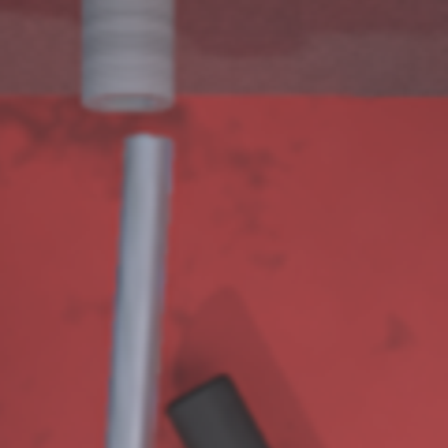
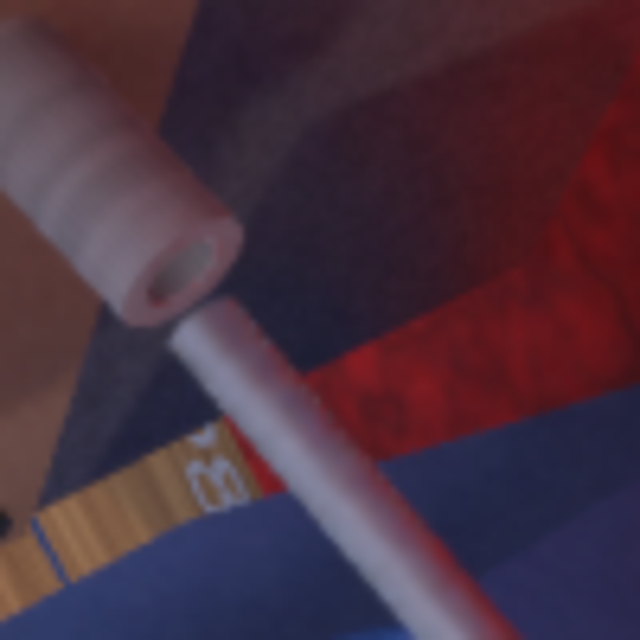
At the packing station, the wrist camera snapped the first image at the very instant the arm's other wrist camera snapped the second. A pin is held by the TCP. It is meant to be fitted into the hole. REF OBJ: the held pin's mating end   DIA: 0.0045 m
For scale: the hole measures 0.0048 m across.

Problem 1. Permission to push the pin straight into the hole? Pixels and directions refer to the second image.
No. Swing the pin's back end 2° to the right and 3° toward the viewer, pivoting on its tip. Move the pin 1.1 mm to the right and 3.2 mm away from the viewer. Then guide it straight in.
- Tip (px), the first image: (149, 139)
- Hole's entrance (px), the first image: (128, 103)
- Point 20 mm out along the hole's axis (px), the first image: (128, 313)
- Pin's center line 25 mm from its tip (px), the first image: (132, 410)
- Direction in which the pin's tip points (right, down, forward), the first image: [0.07, -0.97, 0.21]
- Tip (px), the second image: (201, 321)
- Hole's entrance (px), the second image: (183, 273)
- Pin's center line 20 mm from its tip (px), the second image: (427, 589)
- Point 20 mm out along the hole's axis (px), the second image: (412, 521)
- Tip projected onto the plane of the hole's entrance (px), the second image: (153, 269)
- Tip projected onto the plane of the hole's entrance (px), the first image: (149, 96)
